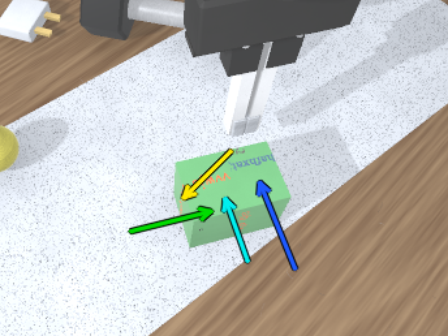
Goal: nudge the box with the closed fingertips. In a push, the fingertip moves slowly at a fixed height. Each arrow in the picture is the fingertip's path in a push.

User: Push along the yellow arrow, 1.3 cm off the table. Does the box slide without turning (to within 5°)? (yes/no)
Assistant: no
